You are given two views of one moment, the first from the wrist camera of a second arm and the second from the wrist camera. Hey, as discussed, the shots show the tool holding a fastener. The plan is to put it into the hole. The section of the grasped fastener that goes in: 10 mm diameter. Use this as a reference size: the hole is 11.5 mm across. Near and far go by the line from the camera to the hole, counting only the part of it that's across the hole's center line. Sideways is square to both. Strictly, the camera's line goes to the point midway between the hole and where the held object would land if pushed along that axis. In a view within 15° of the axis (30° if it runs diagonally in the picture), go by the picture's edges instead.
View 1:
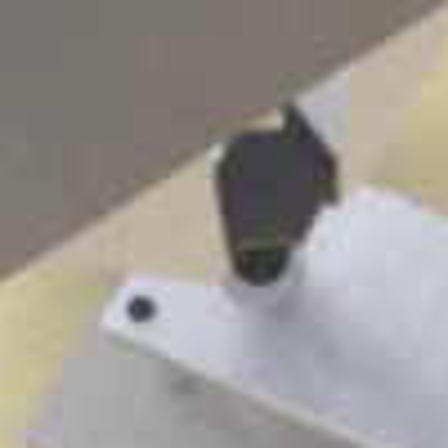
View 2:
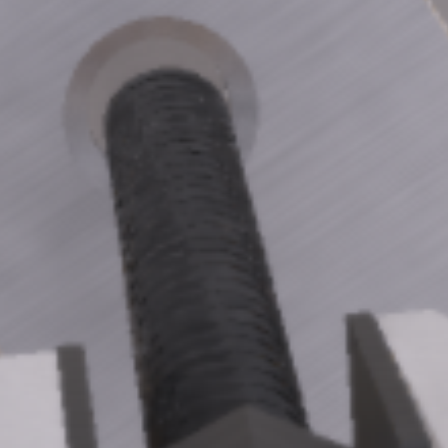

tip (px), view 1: (260, 259)
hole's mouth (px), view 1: (262, 269)
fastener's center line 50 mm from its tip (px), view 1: (268, 191)
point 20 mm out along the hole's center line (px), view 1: (244, 214)
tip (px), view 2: (166, 121)
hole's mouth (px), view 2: (161, 114)
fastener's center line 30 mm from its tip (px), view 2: (209, 344)
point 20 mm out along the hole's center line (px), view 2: (184, 160)
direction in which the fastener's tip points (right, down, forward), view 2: [-0.09, -0.37, 0.92]
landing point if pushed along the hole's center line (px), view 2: (163, 114)
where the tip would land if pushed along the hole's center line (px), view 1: (263, 268)
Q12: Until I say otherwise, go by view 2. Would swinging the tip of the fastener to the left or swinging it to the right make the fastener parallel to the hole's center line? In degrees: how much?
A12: right, 1°
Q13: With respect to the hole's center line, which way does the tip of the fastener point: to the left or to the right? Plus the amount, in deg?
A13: left, 1°
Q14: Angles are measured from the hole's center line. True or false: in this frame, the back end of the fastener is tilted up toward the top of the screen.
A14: False
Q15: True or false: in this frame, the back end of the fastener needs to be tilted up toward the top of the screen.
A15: True
